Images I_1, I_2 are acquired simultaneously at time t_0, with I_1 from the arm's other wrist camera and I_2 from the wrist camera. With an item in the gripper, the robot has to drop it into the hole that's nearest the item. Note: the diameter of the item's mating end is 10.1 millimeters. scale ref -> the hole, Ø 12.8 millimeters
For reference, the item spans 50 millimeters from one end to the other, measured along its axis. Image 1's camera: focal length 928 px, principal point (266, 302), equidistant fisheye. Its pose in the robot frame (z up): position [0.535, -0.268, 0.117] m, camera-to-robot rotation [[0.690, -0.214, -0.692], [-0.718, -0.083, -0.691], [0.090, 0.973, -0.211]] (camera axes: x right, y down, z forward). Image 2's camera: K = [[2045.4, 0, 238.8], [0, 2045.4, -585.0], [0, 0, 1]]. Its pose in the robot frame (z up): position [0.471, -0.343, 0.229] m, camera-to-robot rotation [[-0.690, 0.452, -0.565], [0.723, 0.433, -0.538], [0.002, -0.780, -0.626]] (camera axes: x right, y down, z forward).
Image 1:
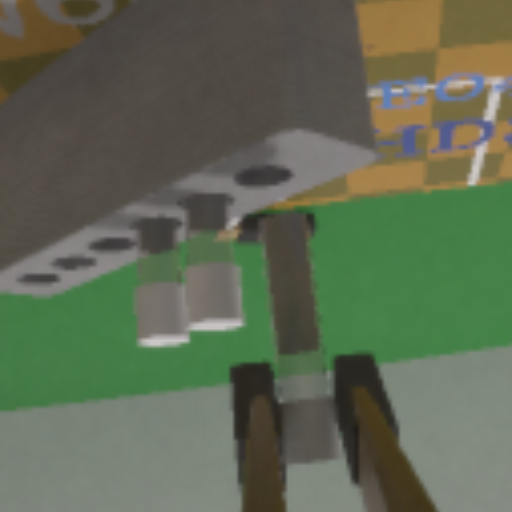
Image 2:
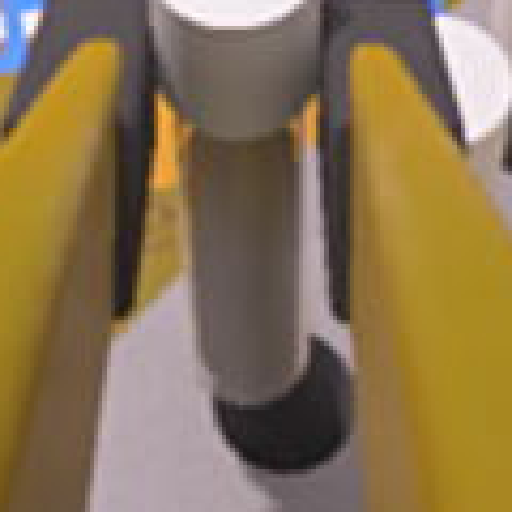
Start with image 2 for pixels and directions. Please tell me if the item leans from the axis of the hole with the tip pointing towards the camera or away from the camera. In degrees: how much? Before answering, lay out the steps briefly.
Tip at (248, 352)
30 mm back along its center line: (240, 132)
If it were straight, that would be at (250, 154)
The difference has a component of 22.2 px away from the camera
At about 12.03 px/mm, that's 22.2 / 12.03 = 1.8 mm
Its rear end leans asin(1.8 / 30) = 3° that way, so its tip points towards the camera
Answer: 3° towards
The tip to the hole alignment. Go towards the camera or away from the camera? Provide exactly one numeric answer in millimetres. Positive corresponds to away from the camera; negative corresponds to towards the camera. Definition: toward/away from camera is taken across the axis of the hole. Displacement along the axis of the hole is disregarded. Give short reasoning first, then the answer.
Image 2: tip at (248, 352), hole at (285, 399)
Image 1: tip at (282, 218), hole at (263, 177)
Let g be the gap along the axis, d the offset away from image 2's camera, and s the offset to the right in image 2
s ≈ -3.2 mm
In image 2 it looks 3.4 mm out along the axis: 0.43 g + 0.9 d + 0.02 s = 3.4
In image 1 it looks 8.8 mm out along the axis: 0.94 g + 0.34 d - 0.02 s = 8.8
Solving: g = 9.6 mm, d = -0.7 mm
Answer: +0.7
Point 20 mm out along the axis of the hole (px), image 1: (271, 269)
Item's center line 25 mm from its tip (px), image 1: (297, 337)
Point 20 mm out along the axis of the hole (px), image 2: (288, 280)
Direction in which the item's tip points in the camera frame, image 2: [0.02, 0.82, 0.58]
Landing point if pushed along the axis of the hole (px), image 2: (248, 406)
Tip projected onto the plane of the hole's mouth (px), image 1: (278, 174)
